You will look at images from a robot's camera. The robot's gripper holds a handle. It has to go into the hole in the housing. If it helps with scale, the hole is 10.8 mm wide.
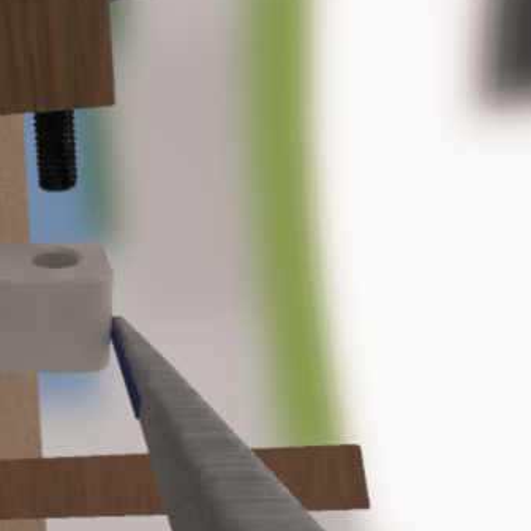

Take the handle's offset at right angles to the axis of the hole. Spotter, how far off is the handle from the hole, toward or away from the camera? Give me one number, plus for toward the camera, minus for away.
-16.7 mm
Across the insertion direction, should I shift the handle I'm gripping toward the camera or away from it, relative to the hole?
I should shift it toward the camera.
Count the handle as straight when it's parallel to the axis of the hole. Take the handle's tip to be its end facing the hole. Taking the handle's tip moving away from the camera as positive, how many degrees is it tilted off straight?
6°
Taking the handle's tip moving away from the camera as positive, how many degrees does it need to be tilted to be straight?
-6°
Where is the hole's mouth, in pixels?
(54, 257)
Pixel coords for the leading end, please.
(58, 185)
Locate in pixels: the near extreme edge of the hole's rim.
(54, 266)
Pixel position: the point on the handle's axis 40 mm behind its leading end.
(46, 10)
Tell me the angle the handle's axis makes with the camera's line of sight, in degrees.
68°
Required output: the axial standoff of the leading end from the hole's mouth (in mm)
12.4 mm
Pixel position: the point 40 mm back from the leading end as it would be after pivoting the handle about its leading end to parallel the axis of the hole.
(60, 8)
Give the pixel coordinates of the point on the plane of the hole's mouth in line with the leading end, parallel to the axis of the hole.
(57, 232)
